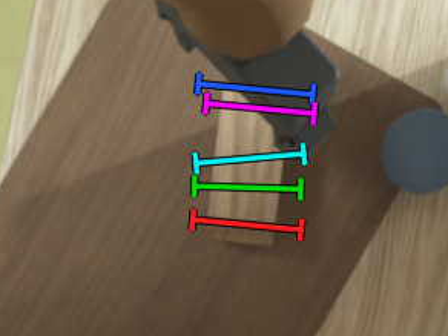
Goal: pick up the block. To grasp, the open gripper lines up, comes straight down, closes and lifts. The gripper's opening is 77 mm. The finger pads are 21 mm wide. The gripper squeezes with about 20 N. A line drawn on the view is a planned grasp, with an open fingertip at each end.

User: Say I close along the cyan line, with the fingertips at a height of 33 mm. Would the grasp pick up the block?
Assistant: Yes
